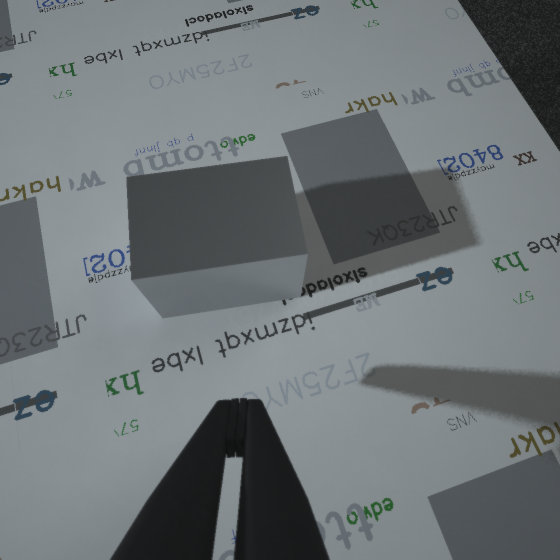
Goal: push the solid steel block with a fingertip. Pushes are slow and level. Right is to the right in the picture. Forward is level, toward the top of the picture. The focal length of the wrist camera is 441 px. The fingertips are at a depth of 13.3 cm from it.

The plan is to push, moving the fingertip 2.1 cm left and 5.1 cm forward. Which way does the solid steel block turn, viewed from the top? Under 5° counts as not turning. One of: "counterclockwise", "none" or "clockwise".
clockwise

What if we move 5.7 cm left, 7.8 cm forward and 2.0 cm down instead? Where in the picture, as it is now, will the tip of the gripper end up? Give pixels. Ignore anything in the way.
[109, 212]

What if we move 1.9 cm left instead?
[176, 406]
